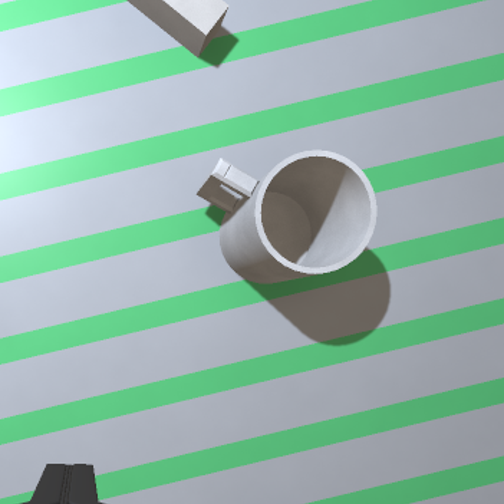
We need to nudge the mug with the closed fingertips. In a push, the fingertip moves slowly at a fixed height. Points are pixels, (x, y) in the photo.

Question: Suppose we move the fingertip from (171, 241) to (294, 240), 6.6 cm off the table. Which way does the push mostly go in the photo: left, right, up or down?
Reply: right

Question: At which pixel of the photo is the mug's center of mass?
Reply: (276, 223)

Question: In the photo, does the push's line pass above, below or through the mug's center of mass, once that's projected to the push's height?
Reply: Below it

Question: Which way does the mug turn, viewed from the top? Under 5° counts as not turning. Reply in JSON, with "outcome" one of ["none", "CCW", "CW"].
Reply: {"outcome": "CCW"}
